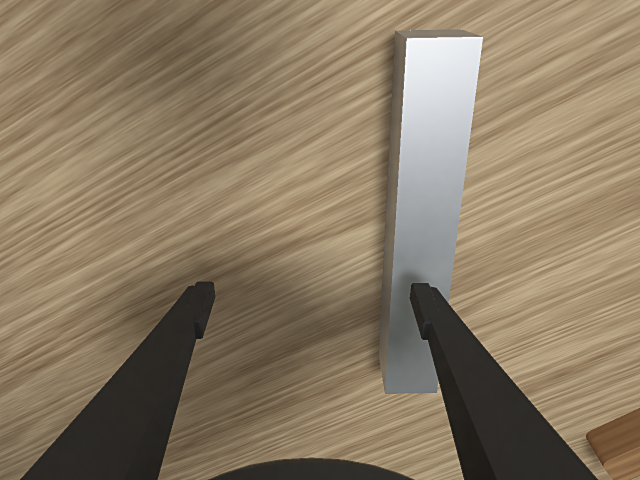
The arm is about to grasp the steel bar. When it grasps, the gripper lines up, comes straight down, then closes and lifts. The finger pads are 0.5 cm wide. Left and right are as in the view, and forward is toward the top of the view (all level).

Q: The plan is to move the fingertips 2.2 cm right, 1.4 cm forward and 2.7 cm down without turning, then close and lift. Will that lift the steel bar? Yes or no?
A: Yes

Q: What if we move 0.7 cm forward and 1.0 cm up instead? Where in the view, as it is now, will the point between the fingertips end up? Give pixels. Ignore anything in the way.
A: [312, 289]

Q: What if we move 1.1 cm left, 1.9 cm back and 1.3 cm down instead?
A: [286, 311]

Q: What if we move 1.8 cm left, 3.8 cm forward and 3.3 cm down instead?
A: [265, 161]

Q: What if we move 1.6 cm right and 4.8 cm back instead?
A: [352, 386]
